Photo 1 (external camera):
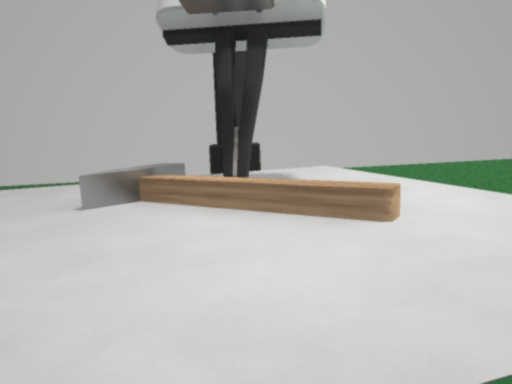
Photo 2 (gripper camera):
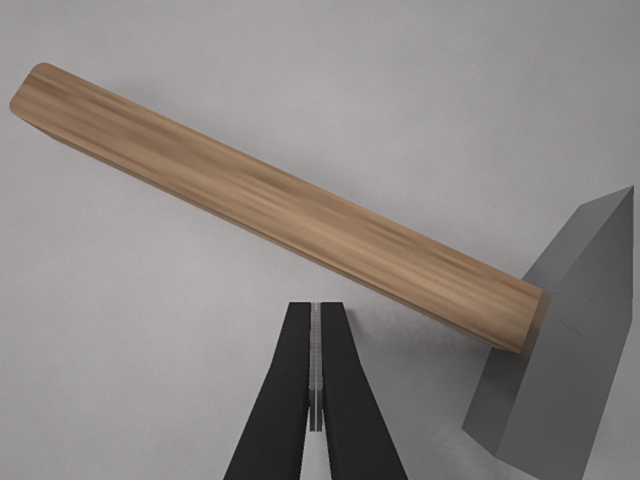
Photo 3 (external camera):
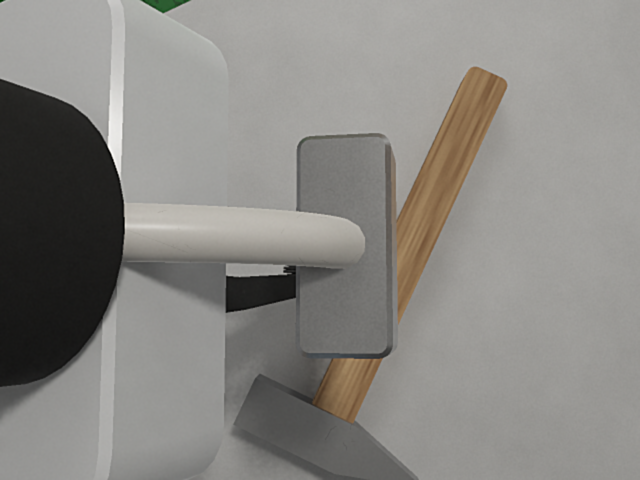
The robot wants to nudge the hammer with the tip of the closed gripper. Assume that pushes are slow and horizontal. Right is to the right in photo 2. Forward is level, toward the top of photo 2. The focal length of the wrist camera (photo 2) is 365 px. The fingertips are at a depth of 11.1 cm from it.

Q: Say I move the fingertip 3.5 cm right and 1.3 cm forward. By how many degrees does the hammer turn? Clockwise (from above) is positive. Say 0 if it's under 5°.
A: 22
